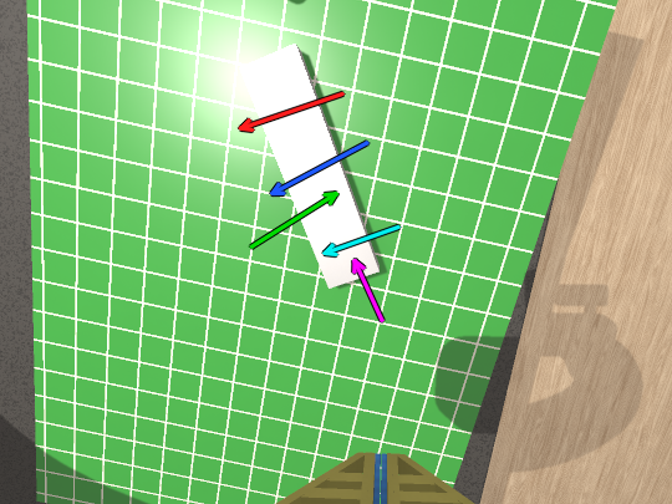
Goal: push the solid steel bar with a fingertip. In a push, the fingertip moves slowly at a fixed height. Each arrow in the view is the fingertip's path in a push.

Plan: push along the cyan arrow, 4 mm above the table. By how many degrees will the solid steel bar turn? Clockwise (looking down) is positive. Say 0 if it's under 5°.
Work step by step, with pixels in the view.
The push goes from (398, 227) to (324, 253).
In the view, it goes mostly left.
The center of mass is at (315, 175).
The push's line passes below the center of mass.
Pushing left, below the center of mass, turns it clockwise.
Answer: 29
